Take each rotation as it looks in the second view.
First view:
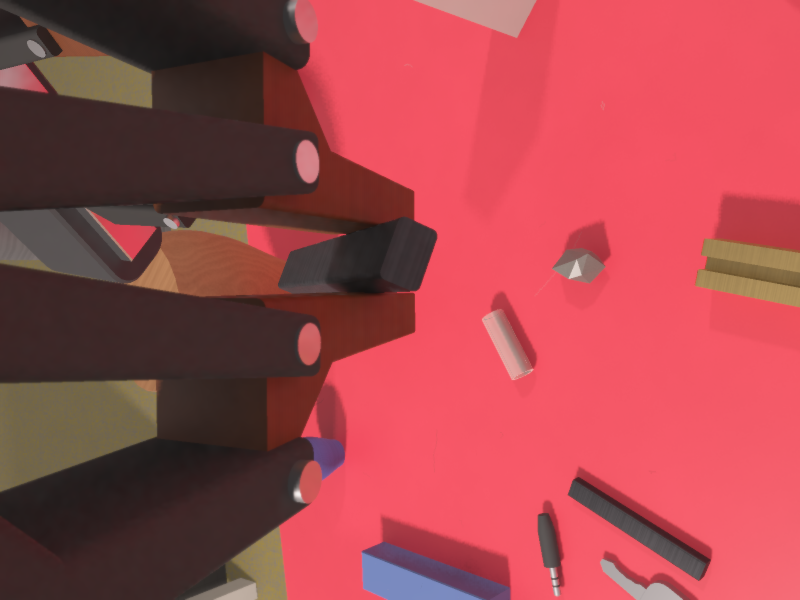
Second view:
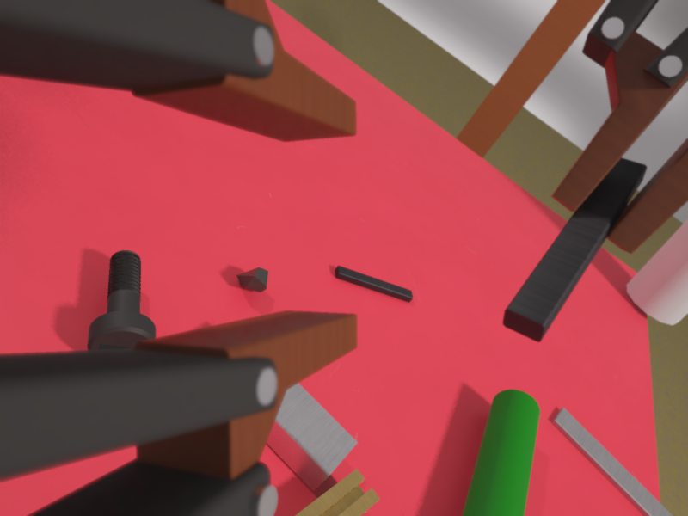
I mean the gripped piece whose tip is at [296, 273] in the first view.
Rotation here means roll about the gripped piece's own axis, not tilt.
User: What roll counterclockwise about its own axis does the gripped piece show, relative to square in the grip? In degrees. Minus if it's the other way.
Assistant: 22
